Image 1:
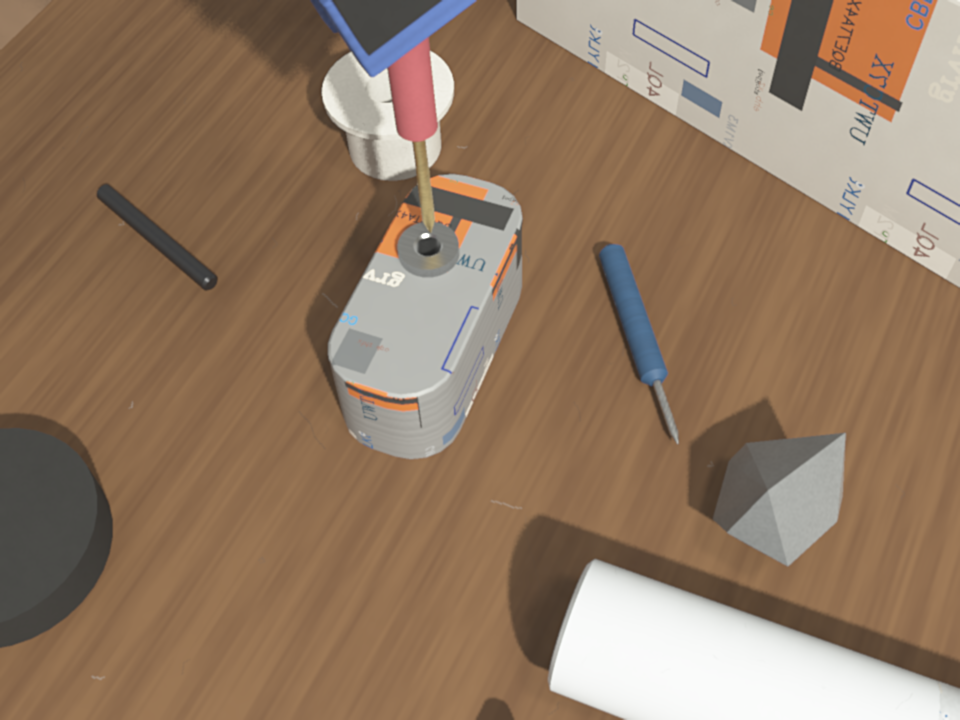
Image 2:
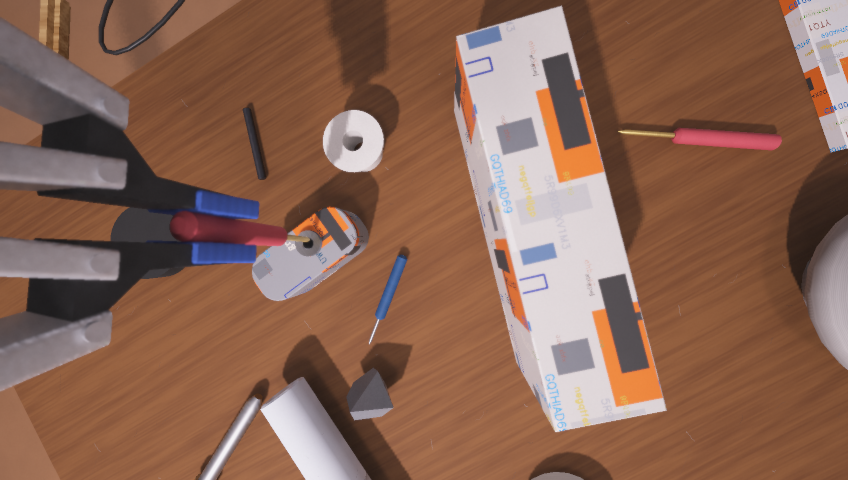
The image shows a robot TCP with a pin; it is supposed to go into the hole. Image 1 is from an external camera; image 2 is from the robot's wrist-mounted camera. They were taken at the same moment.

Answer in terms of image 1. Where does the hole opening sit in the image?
(428, 245)
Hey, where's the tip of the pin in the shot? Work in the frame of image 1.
(430, 232)
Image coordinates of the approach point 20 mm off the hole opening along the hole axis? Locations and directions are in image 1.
(422, 187)
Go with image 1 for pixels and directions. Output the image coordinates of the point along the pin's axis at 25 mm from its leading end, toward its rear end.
(420, 154)
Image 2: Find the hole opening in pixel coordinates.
(307, 243)
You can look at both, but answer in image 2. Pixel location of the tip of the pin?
(309, 239)
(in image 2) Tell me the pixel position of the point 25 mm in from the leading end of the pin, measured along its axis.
(287, 237)
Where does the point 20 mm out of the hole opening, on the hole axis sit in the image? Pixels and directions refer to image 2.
(290, 243)
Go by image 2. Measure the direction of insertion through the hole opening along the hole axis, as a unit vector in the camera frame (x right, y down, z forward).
[0.08, 0.01, 1.00]
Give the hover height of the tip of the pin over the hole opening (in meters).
0.0015
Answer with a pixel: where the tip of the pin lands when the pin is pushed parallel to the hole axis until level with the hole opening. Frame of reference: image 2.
(310, 239)
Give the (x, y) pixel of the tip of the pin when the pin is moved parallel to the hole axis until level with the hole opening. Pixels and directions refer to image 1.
(430, 236)
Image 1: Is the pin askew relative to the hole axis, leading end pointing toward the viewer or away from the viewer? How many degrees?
2 deg toward
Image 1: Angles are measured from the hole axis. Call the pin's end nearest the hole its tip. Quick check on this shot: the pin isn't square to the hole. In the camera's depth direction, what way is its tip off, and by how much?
Toward the camera, 2°
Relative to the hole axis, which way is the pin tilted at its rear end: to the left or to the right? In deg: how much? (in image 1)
1 deg left
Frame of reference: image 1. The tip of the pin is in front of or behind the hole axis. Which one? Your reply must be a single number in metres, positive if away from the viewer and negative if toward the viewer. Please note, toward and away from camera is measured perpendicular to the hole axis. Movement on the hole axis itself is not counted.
0.0026
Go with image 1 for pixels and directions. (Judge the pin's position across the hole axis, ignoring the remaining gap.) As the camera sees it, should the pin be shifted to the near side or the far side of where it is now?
the near side
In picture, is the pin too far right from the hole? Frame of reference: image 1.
Yes
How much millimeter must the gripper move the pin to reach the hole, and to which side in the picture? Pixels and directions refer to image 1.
0.8 mm to the left
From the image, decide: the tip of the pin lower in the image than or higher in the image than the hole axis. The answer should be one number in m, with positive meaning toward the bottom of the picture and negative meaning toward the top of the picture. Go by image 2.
-0.0020
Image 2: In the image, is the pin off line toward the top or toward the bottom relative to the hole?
Toward the top
